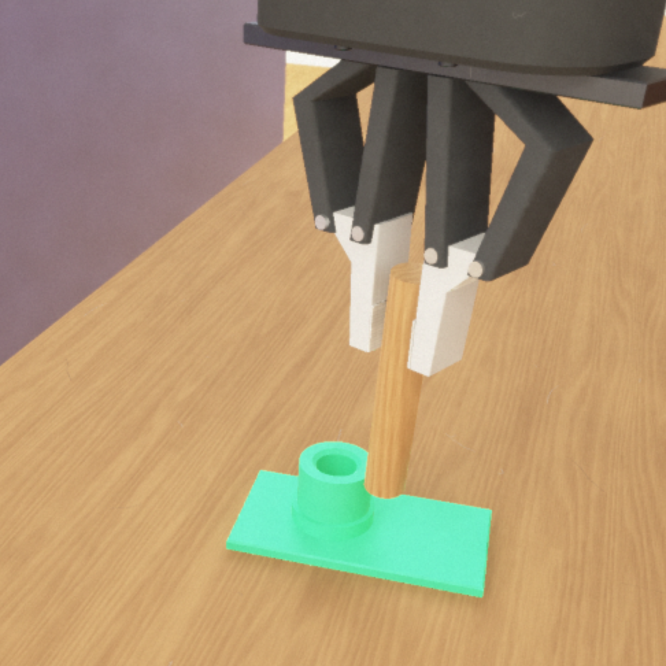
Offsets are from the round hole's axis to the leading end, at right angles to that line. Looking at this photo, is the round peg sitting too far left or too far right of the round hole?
It's sitting too far right.
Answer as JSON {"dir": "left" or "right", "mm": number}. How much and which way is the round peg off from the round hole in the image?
{"dir": "right", "mm": 18.6}
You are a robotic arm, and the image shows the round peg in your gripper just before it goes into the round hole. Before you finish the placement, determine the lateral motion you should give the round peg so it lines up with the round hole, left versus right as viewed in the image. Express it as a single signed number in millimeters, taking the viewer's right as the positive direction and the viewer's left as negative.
-18.6 mm
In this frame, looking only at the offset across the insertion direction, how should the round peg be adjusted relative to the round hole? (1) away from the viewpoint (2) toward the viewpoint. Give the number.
1
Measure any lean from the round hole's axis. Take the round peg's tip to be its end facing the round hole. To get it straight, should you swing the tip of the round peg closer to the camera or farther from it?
closer
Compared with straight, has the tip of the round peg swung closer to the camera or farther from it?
farther
